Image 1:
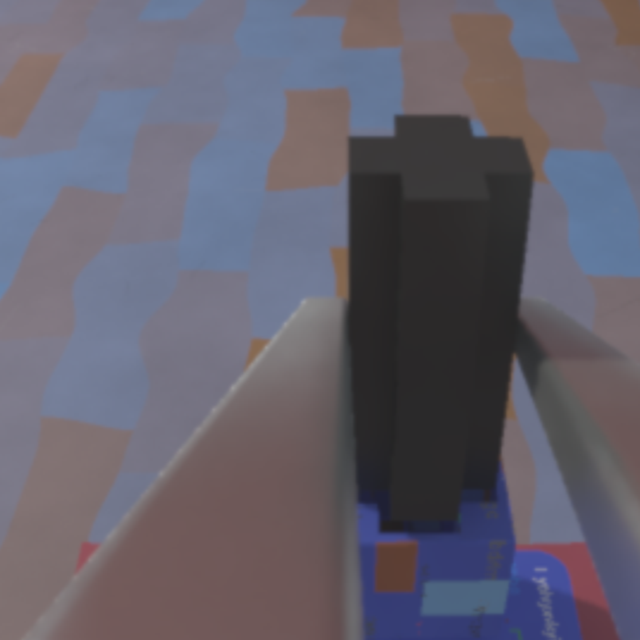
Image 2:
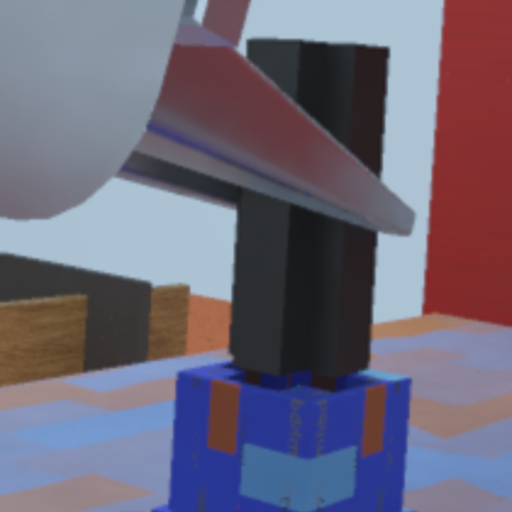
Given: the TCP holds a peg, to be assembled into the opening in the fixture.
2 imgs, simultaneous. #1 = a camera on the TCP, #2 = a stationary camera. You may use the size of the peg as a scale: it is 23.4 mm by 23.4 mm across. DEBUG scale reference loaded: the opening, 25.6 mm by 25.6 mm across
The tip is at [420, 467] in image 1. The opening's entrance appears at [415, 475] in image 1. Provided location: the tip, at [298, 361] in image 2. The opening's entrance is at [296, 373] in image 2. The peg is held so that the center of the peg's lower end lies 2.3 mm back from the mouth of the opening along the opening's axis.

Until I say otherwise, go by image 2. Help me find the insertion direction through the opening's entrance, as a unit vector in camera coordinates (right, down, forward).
[-0.07, 1.00, 0.04]
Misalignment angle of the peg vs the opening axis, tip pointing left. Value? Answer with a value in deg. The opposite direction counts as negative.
0
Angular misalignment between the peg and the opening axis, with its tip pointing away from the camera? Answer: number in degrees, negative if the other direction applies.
0
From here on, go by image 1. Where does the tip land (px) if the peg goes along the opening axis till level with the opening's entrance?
[419, 477]
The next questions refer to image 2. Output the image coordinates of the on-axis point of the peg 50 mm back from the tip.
[315, 76]
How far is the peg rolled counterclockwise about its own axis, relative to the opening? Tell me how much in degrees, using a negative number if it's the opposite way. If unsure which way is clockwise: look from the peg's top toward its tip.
0
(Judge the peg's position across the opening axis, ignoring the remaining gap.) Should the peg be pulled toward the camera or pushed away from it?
pushed
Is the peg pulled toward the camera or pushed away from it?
pulled
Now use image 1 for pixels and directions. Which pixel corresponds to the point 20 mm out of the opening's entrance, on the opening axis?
[422, 380]
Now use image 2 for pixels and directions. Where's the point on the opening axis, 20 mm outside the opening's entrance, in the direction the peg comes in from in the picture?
[303, 260]
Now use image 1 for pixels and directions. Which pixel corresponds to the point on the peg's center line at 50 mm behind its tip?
[437, 192]
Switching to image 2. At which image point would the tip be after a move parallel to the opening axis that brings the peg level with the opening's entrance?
[297, 374]
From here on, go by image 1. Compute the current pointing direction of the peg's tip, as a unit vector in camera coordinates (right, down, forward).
[0.01, 0.81, 0.58]
